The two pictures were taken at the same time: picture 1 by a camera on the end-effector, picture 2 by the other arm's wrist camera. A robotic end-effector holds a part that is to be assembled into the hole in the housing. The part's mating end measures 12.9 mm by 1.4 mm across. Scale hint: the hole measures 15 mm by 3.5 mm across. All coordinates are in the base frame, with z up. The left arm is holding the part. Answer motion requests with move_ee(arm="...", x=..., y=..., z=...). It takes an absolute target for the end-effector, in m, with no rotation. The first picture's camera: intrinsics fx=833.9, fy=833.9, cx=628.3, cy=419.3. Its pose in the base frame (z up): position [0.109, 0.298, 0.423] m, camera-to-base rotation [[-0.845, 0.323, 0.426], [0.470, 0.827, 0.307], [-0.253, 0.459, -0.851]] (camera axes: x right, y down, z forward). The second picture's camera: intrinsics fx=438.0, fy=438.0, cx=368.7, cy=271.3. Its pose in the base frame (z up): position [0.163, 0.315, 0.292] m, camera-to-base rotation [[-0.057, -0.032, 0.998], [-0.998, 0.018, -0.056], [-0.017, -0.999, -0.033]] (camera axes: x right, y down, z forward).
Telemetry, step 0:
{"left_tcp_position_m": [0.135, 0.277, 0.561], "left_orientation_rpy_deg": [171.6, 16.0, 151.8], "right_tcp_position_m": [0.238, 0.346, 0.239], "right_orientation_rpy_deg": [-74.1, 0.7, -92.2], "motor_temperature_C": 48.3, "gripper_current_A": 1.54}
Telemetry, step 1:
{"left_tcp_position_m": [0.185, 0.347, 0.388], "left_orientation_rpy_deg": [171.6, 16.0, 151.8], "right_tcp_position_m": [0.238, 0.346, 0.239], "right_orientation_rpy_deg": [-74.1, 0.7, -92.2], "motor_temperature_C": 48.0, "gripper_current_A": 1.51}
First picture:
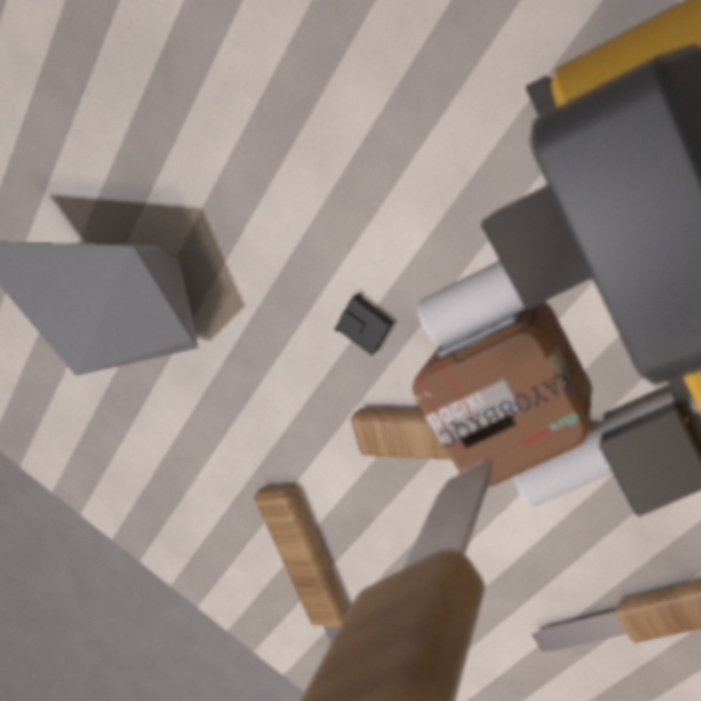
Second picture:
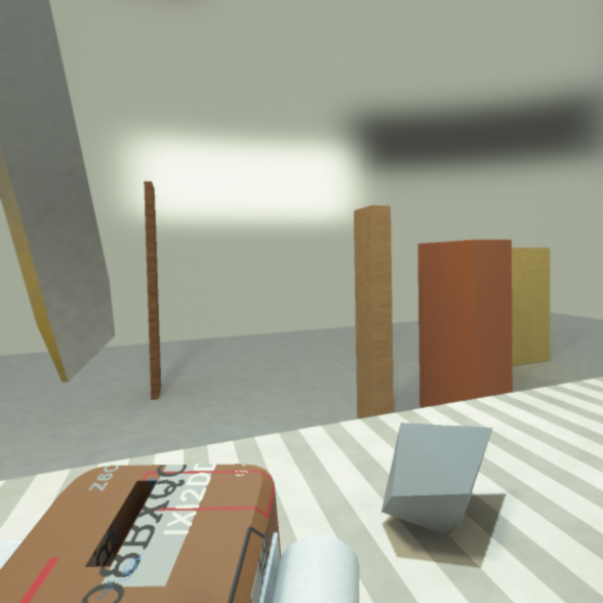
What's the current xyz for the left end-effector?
[0.185, 0.347, 0.388]
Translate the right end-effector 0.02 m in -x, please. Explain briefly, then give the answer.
Now at [0.238, 0.346, 0.239]
Move by [-0.020, 0.000, 0.000]
x: 0.238 - 0.020 = 0.218
y: 0.346 + 0.000 = 0.346
z: 0.239 + 0.000 = 0.239
=> move_ee(arm="right", x=0.218, y=0.346, z=0.239)
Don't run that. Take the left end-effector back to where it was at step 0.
move_ee(arm="left", x=0.135, y=0.277, z=0.561)
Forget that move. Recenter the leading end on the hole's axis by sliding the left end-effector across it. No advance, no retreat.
move_ee(arm="left", x=0.186, y=0.348, z=0.388)
